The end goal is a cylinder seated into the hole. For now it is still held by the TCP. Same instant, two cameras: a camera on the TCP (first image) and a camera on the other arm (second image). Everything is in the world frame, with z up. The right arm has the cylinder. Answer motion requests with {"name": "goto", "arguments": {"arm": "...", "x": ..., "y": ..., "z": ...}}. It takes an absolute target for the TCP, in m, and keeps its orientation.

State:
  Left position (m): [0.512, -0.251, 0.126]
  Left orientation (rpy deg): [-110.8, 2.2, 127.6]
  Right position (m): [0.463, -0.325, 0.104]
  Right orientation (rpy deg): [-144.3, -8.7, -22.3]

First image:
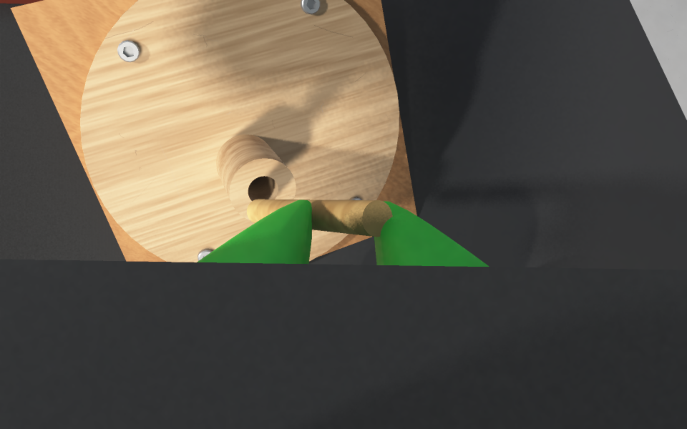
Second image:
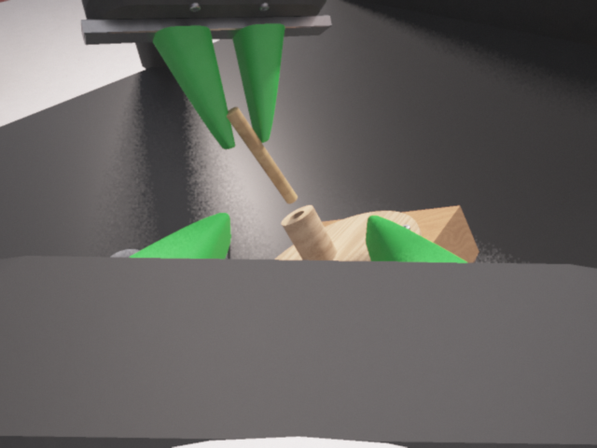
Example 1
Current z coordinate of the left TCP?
0.126 m
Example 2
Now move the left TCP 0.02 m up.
{"name": "goto", "arguments": {"arm": "left", "x": 0.512, "y": -0.251, "z": 0.146}}
